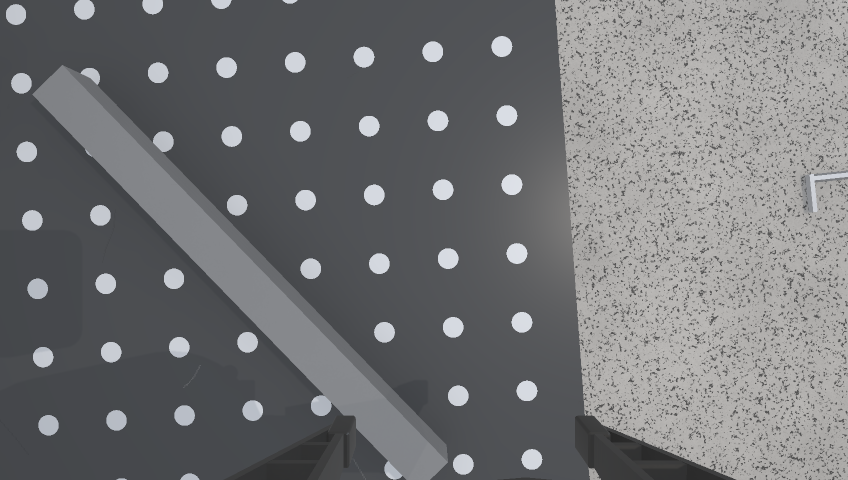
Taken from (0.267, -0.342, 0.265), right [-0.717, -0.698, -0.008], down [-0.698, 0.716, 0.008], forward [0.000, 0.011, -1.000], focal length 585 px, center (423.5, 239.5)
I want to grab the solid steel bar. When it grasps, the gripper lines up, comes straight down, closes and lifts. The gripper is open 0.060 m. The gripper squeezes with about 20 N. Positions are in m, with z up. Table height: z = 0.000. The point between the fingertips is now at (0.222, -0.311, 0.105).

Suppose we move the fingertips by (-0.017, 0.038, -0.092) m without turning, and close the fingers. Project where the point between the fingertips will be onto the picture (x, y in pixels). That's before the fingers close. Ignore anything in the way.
(417, 449)

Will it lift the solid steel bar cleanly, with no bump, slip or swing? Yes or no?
No

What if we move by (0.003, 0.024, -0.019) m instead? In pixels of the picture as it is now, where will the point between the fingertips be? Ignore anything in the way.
(401, 459)
